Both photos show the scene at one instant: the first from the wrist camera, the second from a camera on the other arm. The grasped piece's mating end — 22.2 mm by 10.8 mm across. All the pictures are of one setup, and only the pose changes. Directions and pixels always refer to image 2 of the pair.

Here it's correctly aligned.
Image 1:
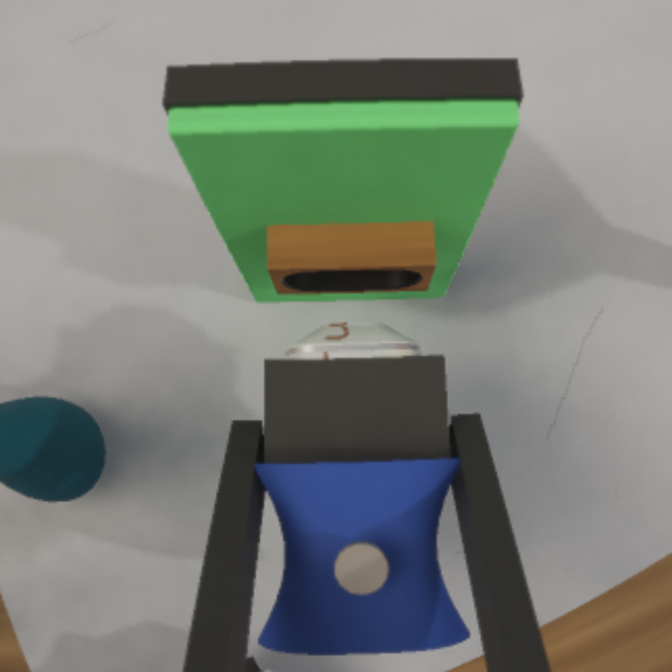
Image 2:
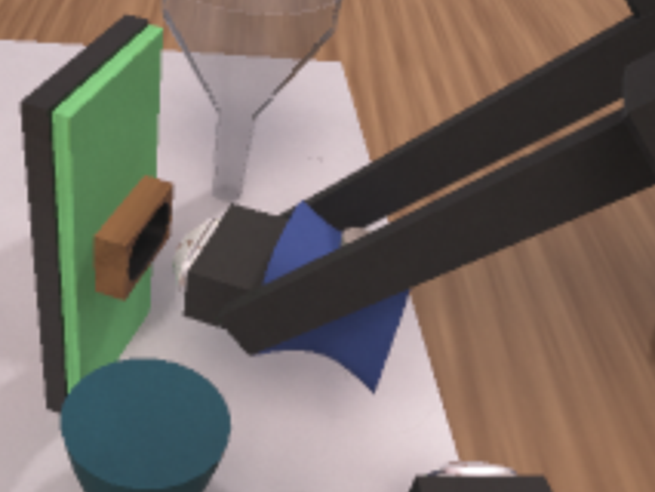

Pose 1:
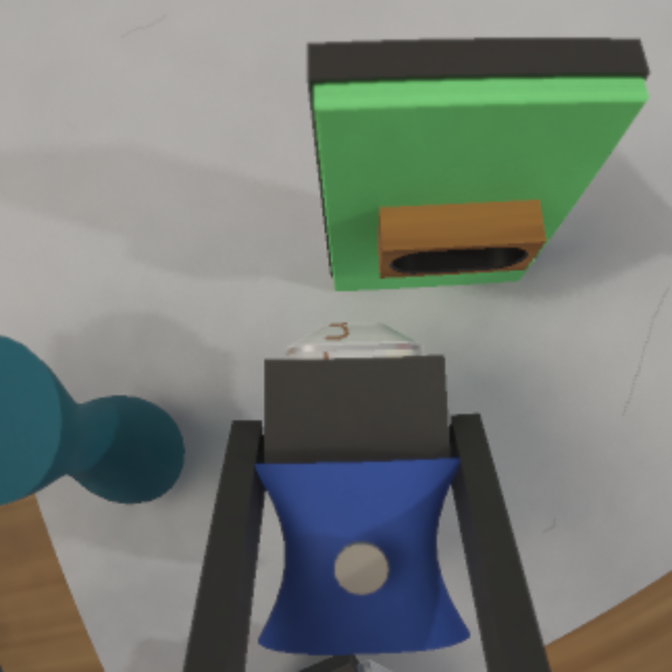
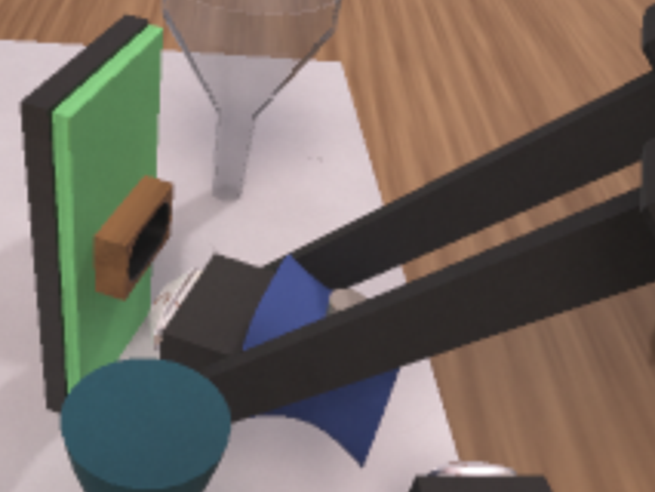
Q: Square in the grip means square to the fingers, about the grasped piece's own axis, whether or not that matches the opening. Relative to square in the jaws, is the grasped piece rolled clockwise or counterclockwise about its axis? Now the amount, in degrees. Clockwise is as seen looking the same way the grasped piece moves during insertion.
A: 0.0°
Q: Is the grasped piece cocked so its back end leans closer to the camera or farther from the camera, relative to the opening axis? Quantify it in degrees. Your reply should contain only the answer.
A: Closer, 0.8°
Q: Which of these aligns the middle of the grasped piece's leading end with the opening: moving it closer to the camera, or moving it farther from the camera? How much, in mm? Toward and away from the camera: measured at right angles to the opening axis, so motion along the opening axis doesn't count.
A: Farther, 13.6 mm
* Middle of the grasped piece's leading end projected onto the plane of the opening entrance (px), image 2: (115, 289)
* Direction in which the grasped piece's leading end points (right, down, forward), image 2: [-0.92, -0.32, 0.24]

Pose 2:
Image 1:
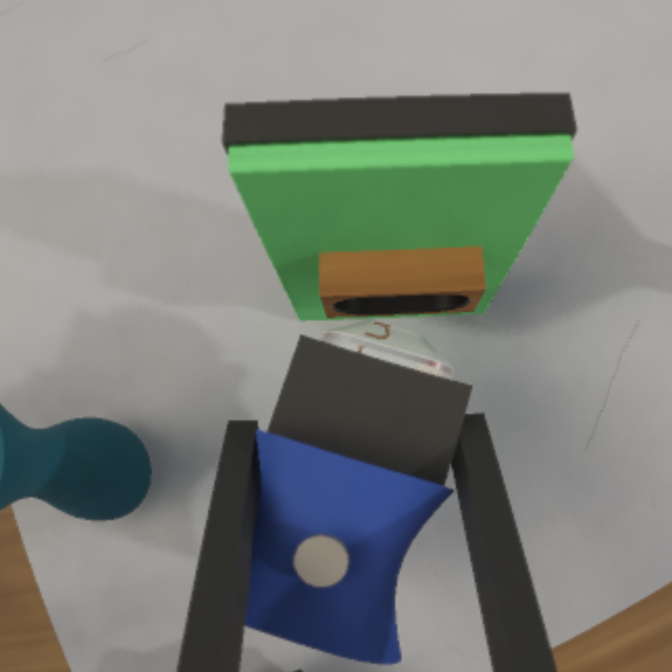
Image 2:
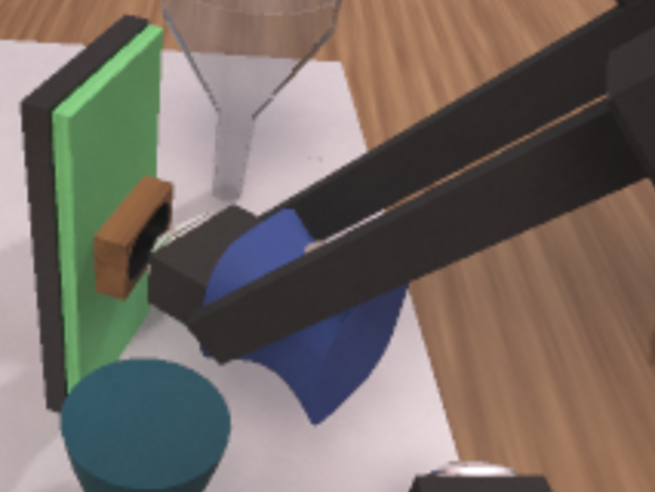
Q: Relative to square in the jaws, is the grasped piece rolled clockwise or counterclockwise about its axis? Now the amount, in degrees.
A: Clockwise, 0.1°
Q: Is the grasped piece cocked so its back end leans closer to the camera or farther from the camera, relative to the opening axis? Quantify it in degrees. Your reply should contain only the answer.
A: Closer, 15.8°
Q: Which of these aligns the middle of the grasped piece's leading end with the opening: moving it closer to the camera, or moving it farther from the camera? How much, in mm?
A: Farther, 2.8 mm
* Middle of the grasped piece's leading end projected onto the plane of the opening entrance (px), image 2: (148, 233)
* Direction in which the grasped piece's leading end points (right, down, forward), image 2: [-0.75, -0.48, 0.45]

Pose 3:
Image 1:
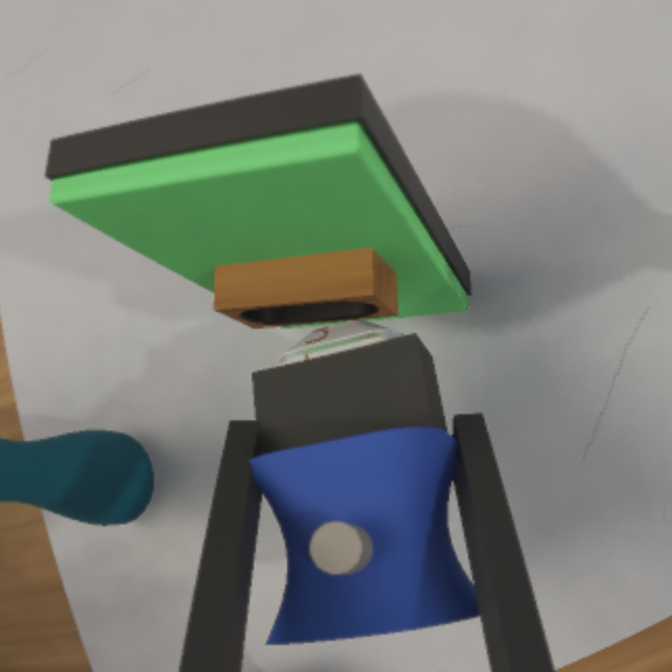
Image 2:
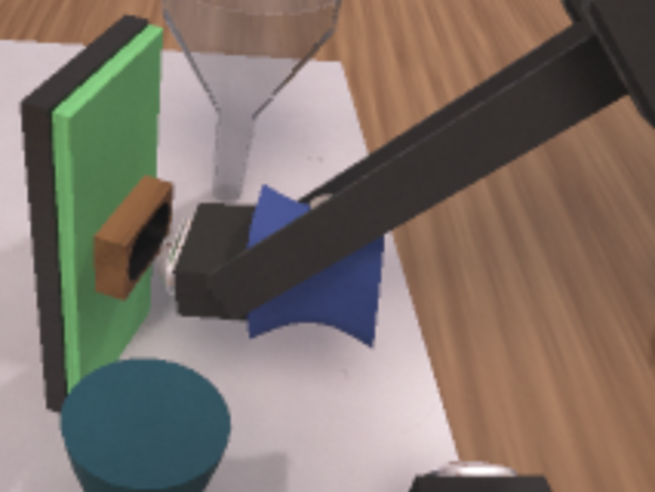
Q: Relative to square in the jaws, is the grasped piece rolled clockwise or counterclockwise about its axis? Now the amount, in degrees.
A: Counterclockwise, 17.8°
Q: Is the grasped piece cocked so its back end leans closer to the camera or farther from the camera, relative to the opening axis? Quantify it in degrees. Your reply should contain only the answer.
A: Farther, 1.6°
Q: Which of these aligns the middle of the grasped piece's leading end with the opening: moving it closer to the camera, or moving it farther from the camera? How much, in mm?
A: Closer, 6.2 mm
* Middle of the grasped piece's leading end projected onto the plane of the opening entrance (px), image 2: (154, 253)
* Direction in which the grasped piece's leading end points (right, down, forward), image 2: [-0.97, -0.09, 0.22]

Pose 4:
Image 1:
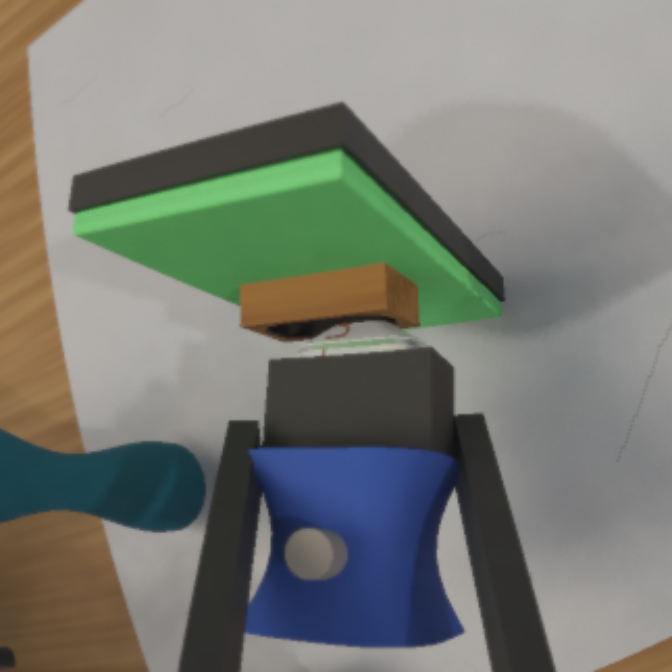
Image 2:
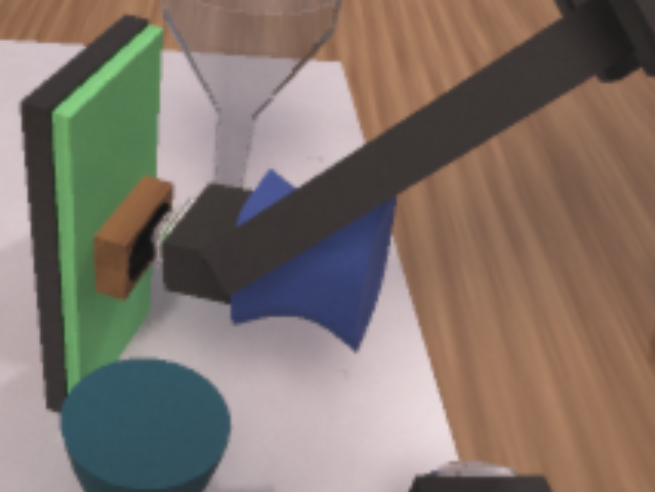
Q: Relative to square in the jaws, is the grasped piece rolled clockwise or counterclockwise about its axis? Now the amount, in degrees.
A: Counterclockwise, 22.4°
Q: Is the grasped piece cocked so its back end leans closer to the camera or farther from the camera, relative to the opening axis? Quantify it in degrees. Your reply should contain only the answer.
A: Closer, 5.1°
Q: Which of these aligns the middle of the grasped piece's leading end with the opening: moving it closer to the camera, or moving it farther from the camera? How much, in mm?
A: Closer, 4.8 mm
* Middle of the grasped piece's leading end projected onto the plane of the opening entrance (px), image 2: (159, 229)
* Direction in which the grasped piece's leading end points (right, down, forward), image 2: [-0.92, -0.23, 0.32]
